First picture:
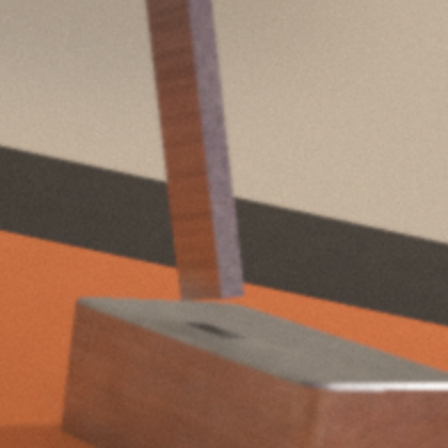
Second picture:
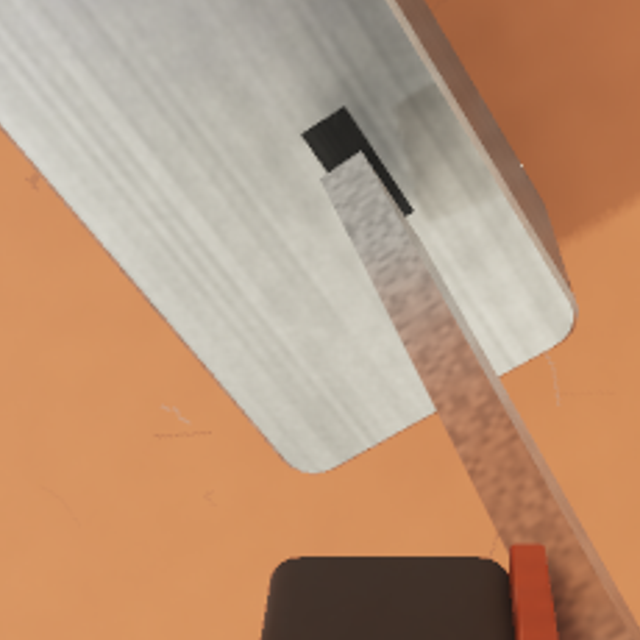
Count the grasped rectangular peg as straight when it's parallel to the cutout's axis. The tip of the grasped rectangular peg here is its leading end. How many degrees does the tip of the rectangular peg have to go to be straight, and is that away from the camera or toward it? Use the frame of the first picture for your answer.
5°, away from the camera

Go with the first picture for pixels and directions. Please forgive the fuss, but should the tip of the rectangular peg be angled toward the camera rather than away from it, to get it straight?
No

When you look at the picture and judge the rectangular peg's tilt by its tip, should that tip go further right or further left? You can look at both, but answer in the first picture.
The tip should go further left.

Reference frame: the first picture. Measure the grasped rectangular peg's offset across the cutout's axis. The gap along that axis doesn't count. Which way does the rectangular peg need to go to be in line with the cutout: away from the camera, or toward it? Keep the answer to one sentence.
It needs to go toward the camera.

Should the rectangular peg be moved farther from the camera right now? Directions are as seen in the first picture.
No

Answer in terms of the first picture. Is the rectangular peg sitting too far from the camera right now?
Yes

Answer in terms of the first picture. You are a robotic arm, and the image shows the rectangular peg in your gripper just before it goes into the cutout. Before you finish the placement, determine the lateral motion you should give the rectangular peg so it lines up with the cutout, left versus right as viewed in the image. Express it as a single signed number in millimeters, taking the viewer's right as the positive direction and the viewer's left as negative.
+1.0 mm
